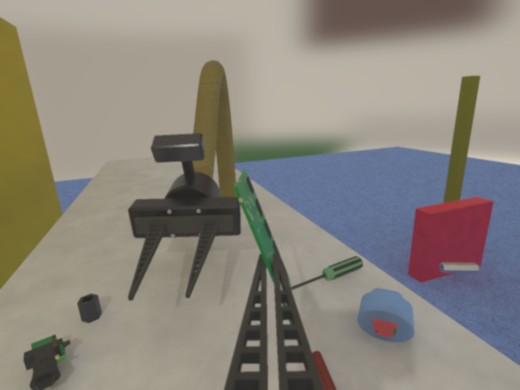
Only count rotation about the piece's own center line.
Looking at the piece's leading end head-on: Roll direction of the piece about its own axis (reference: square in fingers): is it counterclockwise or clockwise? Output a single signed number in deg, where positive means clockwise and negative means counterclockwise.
19
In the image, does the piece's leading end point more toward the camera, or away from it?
away
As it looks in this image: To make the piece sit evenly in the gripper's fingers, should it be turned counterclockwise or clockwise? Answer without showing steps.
clockwise
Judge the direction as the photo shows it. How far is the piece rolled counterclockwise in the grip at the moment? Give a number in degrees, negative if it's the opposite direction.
19
